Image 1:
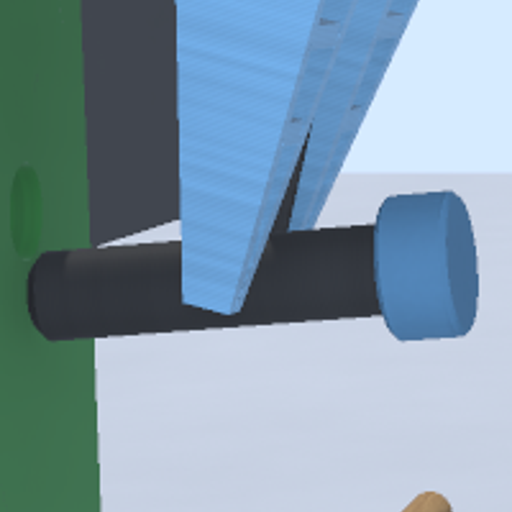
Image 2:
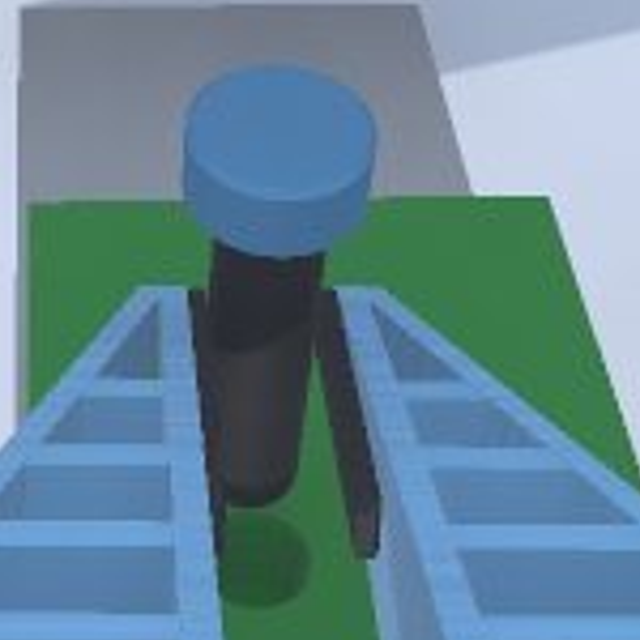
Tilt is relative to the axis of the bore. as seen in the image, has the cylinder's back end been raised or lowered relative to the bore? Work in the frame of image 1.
it's been raised.

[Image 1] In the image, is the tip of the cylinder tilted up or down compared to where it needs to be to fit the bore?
down

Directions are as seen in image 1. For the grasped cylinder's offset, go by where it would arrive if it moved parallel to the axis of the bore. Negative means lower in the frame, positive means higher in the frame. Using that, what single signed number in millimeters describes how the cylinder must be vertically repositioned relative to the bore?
+7.4 mm

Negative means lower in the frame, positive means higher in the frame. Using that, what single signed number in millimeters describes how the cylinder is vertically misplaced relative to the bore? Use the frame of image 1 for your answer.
-7.4 mm

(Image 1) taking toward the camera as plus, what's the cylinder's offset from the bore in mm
-0.9 mm

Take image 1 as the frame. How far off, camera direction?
0.9 mm too far from the camera.

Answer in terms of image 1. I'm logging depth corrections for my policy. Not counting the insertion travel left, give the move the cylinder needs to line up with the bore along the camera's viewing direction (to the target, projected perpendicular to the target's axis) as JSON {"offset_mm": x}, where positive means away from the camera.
{"offset_mm": -0.9}
